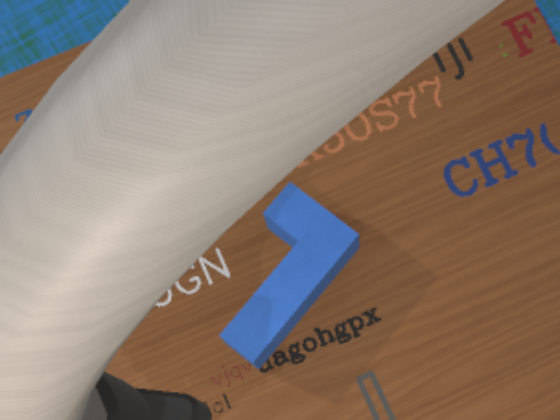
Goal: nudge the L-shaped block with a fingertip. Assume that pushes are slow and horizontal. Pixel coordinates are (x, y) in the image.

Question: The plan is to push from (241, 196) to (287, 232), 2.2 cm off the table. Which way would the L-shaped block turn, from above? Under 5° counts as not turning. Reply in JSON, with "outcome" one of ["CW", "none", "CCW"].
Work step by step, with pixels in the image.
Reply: In the image, it goes mostly right.
The center of mass is at (292, 274).
The push's line passes above the center of mass.
Pushing right, above the center of mass, turns it clockwise.
Answer: {"outcome": "CW"}
